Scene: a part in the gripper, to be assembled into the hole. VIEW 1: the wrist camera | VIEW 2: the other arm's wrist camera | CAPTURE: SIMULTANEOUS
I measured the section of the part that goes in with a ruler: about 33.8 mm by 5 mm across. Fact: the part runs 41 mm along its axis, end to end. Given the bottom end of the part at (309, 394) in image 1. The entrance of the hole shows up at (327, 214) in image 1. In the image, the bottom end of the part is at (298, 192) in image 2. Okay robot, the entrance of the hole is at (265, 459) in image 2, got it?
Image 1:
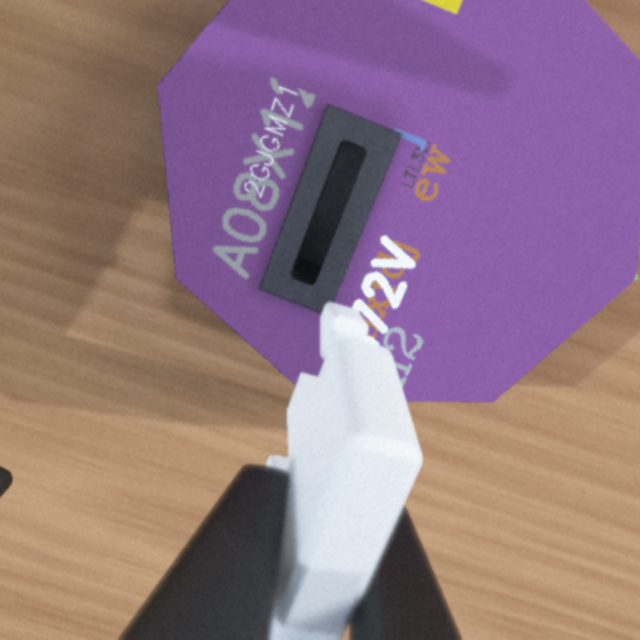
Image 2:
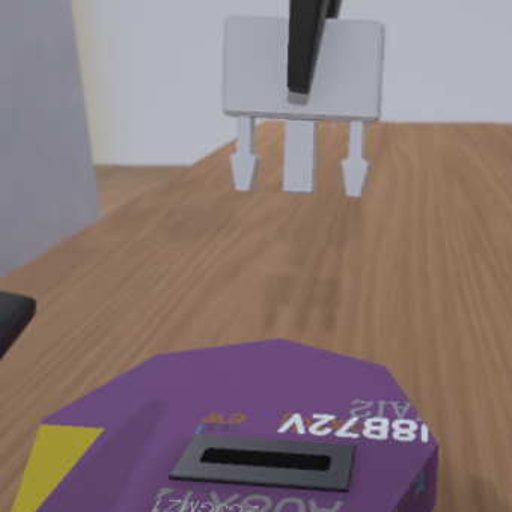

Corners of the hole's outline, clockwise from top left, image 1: (341, 137), (368, 148), (314, 287), (288, 277)
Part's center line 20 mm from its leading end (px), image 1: (317, 474)
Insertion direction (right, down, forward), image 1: [0.06, -0.31, 0.95]
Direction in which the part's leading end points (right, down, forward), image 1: [-0.10, -0.40, 0.91]
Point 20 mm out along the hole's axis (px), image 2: (262, 394)
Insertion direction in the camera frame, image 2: [0.00, 0.95, 0.31]
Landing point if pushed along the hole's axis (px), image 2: (306, 440)
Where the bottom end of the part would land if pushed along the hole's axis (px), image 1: (348, 265)
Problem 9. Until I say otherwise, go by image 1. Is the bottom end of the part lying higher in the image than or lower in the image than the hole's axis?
Lower
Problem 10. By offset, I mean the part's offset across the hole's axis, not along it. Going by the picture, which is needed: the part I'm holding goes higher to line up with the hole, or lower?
higher
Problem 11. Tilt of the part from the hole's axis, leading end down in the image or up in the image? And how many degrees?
6 deg up
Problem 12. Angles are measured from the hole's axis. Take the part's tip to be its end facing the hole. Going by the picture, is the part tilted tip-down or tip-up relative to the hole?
tip-up
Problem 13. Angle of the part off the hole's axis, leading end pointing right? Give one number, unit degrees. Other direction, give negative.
-10
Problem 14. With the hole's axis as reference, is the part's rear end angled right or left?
Right
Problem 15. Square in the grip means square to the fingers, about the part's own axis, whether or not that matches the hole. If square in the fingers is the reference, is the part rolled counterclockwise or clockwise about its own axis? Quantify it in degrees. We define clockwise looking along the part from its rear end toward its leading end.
0 deg
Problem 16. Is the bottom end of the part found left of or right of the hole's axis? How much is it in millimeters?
4.7 mm right
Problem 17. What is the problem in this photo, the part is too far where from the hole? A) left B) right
B
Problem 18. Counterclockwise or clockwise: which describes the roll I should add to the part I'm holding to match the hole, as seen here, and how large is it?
Clockwise, 2°.
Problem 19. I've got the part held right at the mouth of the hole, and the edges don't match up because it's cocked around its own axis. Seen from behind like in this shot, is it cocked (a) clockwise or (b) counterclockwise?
b
